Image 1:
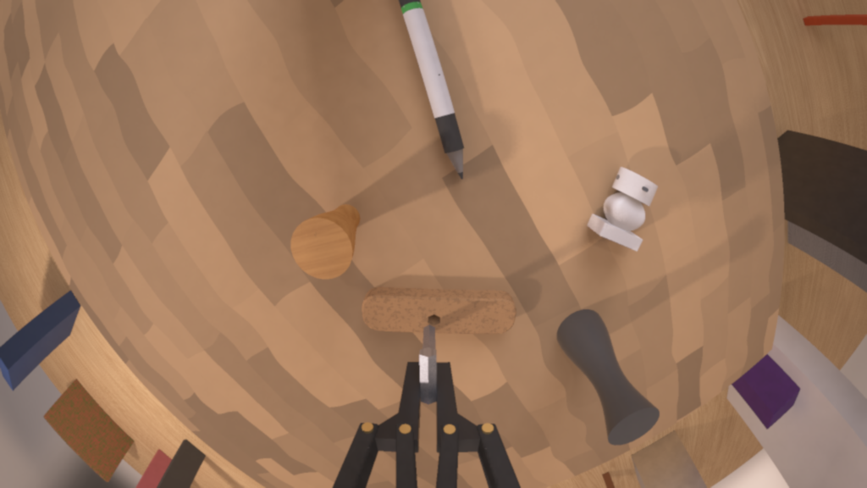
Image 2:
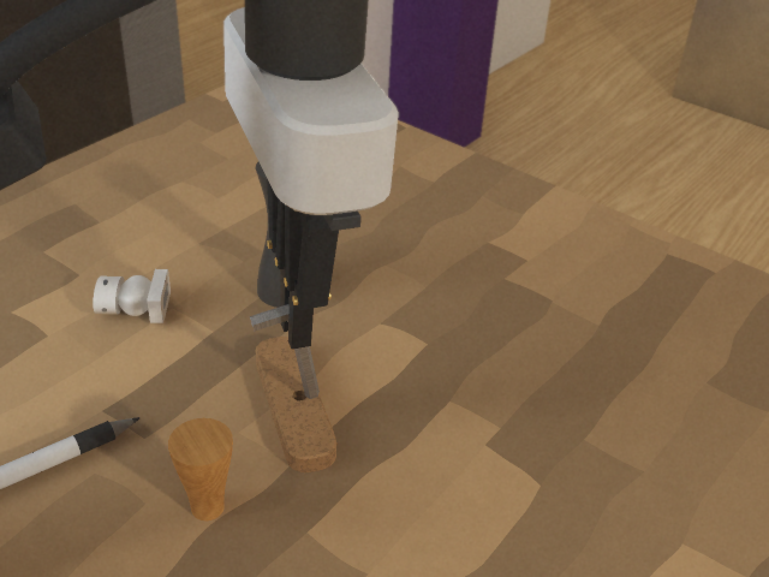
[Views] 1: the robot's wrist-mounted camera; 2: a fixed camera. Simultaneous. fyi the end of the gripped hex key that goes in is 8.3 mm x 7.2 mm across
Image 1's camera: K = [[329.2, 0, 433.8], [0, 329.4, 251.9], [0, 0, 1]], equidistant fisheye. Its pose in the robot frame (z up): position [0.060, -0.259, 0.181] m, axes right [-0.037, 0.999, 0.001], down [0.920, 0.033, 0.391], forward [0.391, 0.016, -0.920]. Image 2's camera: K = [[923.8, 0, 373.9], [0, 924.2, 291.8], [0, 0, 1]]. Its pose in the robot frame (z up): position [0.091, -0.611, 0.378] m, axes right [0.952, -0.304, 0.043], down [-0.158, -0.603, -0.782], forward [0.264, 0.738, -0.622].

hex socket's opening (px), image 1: (434, 320)
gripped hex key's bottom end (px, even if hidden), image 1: (429, 330)
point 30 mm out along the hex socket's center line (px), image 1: (434, 350)
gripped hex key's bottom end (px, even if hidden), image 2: (312, 394)
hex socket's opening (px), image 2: (299, 395)
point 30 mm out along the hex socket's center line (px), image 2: (299, 355)
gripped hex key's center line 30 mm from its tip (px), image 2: (304, 356)
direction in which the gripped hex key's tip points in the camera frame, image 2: [0.11, 0.75, 0.66]
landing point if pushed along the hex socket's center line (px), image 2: (312, 396)
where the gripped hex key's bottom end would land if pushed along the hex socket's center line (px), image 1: (429, 328)
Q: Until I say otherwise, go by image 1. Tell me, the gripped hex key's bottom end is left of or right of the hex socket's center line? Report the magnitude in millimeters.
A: left, 2.8 mm
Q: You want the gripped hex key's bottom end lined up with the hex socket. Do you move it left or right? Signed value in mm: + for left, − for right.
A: -2.8
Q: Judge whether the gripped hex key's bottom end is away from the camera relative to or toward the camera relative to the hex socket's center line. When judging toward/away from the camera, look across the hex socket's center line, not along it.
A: away
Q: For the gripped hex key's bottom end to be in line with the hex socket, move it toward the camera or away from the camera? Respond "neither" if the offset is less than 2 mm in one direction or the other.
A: toward
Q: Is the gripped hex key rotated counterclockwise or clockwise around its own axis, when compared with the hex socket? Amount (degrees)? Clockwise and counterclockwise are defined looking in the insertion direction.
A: counterclockwise, 2.1 degrees
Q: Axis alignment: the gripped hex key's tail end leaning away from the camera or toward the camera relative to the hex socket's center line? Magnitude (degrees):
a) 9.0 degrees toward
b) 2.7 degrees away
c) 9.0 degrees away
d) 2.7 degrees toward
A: a
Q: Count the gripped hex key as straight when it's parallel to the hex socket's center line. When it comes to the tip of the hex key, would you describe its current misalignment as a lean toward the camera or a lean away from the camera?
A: Away
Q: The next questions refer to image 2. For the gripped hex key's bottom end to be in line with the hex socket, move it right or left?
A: left
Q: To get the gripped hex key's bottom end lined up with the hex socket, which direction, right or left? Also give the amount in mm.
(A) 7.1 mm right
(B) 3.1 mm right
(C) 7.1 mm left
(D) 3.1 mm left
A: C
